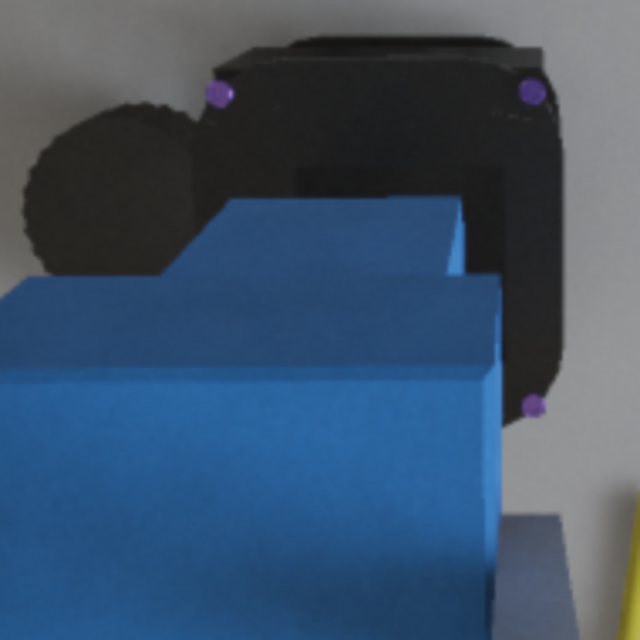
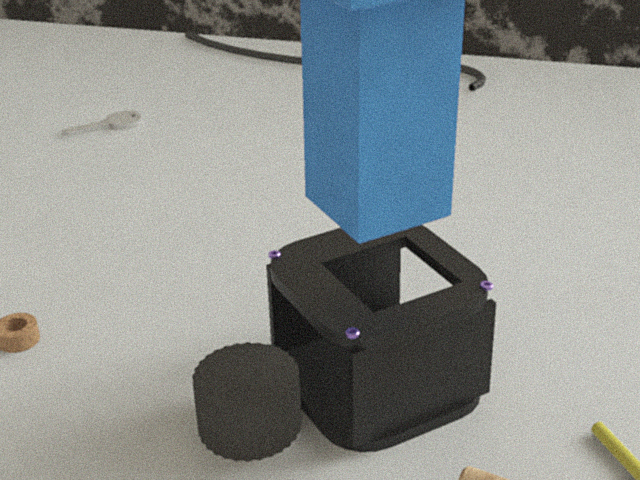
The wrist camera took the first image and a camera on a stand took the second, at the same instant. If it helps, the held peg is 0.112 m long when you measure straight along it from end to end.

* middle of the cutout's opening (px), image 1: (401, 268)
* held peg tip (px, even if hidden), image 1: (351, 307)
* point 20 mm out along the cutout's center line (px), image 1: (390, 297)
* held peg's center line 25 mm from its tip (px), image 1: (332, 353)
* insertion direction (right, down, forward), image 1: [0.00, -0.23, 0.97]
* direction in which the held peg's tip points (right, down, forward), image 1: [-0.01, -0.24, 0.97]
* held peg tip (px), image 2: (376, 208)
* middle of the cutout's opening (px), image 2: (390, 272)
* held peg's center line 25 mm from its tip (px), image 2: (378, 140)
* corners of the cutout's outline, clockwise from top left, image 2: (320, 262), (405, 236), (463, 281), (373, 312)
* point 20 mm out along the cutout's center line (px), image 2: (391, 222)
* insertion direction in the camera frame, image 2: [0.03, 0.86, 0.51]
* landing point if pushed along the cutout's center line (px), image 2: (376, 276)
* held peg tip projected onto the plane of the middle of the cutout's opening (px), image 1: (369, 268)

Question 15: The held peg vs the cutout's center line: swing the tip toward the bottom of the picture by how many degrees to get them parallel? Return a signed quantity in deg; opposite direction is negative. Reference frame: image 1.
1

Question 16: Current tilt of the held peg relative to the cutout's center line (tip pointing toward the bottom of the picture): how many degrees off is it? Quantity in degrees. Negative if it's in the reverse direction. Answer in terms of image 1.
-1

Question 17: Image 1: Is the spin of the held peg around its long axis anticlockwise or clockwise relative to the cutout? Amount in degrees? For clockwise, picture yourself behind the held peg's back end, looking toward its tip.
0 degrees

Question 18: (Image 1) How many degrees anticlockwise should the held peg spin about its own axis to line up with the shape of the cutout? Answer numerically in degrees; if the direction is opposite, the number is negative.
0

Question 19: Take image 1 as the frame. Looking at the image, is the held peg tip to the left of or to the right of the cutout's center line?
left

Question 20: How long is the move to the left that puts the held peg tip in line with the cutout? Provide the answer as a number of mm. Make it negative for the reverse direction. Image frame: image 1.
-5.6
